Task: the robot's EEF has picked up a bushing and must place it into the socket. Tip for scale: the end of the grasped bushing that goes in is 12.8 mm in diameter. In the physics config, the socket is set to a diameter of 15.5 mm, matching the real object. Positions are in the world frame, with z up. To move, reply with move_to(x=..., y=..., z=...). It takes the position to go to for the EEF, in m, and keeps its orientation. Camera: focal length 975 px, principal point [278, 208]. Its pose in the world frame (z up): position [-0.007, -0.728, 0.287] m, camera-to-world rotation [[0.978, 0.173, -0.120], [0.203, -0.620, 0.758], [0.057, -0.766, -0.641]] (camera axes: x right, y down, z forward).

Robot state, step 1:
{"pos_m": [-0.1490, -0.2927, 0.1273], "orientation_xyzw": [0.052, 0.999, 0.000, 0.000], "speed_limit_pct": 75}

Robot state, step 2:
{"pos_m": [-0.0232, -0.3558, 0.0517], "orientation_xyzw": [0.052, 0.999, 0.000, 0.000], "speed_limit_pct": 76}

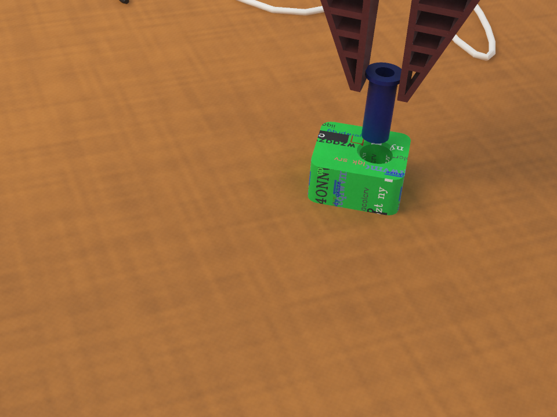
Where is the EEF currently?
[-0.0232, -0.3558, 0.0517]
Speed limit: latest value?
76%
